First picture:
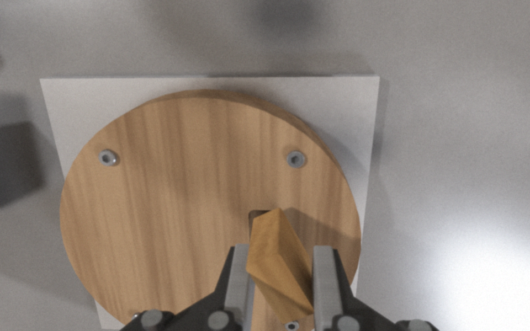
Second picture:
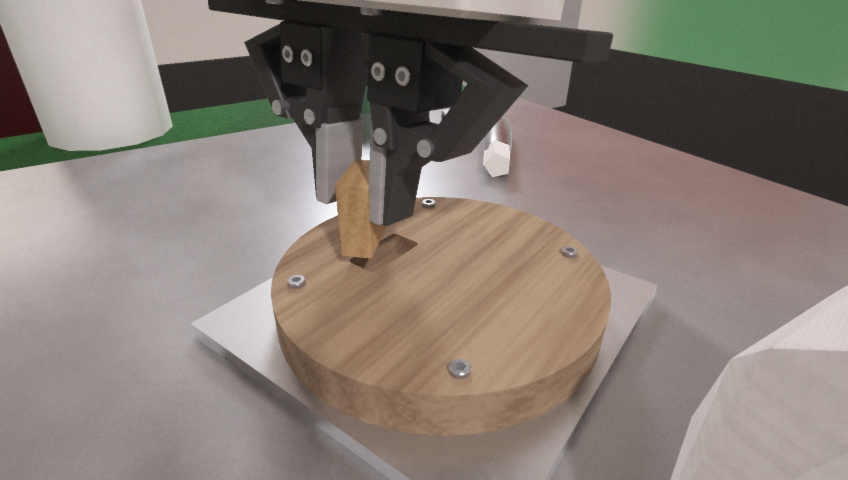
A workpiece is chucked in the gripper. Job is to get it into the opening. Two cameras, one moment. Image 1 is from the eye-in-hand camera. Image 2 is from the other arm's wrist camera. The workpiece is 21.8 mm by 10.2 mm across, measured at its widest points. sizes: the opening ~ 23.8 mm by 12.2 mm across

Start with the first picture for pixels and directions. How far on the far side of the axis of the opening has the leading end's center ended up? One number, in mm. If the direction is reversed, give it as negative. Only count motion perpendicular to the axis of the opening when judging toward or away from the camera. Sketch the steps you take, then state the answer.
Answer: The first picture: leading end at (281, 238), opening at (266, 240)
The second picture: leading end at (364, 239), opening at (384, 252)
Let g be the gap along the axis, d the offset away from the first picture's camera, and s the offset to the right in the first picture
s ≈ 5.0 mm
In the first picture it looks -0.9 mm out along the axis: 0.57 g + 0.82 d - 0.03 s = -0.9
In the second picture it looks 4.3 mm out along the axis: 0.85 g + 0.38 d + 0.37 s = 4.3
Solving: g = 4.8 mm, d = -4.2 mm
=> -4.2
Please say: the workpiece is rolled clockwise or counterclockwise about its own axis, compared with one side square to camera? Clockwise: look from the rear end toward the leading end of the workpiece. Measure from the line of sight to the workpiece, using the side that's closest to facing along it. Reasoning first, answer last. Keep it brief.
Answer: Across its leading end, its midline runs from (268, 244) to (295, 233)
Square to the camera, that would run from (266, 238) to (297, 239)
So it's rolled about 28° counterclockwise
=> counterclockwise
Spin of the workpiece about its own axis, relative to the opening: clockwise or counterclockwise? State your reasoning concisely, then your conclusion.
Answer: Across its leading end, its midline runs from (268, 244) to (295, 233)
Matched to the opening, that would run from (266, 238) to (297, 239)
So it's rolled about 28° counterclockwise
=> counterclockwise
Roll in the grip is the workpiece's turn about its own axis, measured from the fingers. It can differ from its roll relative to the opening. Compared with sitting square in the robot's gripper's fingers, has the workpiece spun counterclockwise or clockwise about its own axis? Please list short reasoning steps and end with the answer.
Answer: Across its leading end, its midline runs from (268, 244) to (295, 233)
Square in the fingers, that would run from (266, 238) to (297, 239)
So it's rolled about 28° counterclockwise
=> counterclockwise
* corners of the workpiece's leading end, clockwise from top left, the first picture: (252, 219), (280, 206), (310, 257), (283, 268)
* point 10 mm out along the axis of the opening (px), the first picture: (265, 258)
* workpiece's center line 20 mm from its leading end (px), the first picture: (281, 280)
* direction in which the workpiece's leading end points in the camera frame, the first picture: [0.06, -0.38, 0.92]
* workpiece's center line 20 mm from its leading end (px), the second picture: (361, 185)
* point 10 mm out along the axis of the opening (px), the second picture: (383, 226)
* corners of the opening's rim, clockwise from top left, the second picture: (347, 261), (393, 232), (420, 243), (374, 273)
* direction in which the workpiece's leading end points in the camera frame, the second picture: [-0.01, 0.85, 0.52]
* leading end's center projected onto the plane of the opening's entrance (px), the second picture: (365, 251)
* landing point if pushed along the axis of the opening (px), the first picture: (281, 230)
